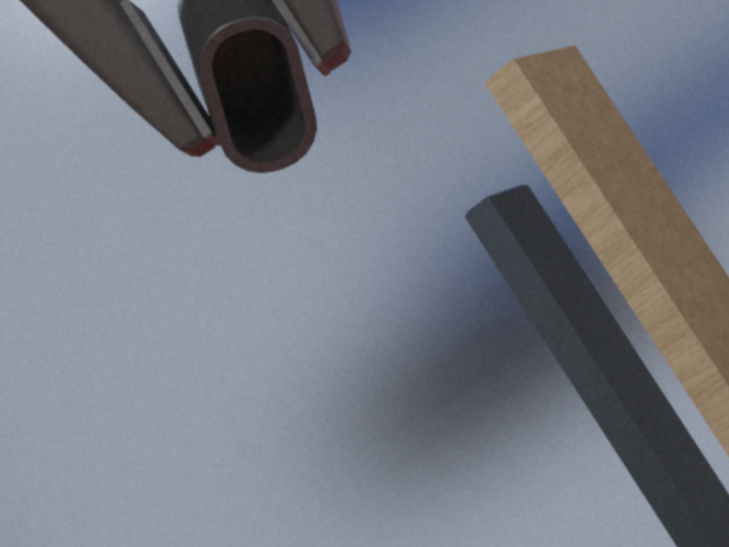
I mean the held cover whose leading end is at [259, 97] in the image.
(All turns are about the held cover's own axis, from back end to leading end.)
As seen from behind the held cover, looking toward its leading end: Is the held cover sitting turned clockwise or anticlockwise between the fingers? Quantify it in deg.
19° anticlockwise
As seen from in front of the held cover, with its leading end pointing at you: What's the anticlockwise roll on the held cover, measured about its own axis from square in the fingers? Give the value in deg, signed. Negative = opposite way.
-19
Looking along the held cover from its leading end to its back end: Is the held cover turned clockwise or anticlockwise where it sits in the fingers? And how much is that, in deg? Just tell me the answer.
19° clockwise
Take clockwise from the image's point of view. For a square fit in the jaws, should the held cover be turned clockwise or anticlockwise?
anticlockwise
